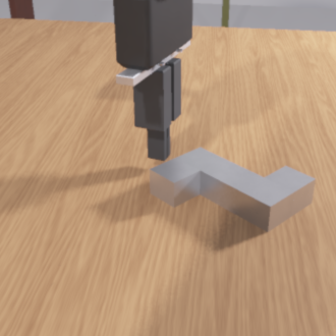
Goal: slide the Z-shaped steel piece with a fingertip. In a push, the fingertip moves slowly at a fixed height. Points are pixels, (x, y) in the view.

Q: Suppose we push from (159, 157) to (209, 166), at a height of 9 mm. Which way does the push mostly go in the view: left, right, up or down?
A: right

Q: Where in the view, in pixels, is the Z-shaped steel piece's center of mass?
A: (231, 186)

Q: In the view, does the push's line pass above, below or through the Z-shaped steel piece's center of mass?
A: Above it

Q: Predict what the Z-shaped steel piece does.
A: It slides, and turns clockwise by about 10° (seen from above).
